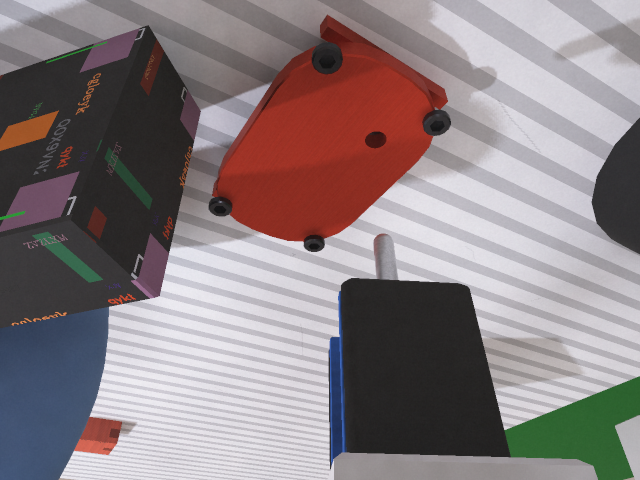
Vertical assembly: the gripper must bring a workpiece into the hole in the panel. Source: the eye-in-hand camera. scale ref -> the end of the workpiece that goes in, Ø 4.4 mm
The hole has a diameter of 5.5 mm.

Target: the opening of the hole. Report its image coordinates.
(375,139)
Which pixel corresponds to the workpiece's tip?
(382,236)
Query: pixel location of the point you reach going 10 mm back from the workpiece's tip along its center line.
(386,272)
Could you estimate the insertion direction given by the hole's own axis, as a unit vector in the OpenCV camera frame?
[-0.01, -0.78, 0.63]
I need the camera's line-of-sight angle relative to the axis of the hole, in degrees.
40 degrees
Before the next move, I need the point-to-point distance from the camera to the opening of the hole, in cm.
13.1 cm
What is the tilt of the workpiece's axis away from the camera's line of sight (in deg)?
48 degrees
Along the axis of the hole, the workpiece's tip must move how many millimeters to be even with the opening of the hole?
31.9 mm
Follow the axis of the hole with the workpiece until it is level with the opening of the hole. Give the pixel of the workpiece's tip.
(371,139)
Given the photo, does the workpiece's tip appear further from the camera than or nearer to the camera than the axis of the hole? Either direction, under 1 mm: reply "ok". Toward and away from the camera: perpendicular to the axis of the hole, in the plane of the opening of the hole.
ok
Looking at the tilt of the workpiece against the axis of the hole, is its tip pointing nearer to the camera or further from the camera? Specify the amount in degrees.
Further, 3 degrees
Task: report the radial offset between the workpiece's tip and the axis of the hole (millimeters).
1.2 mm
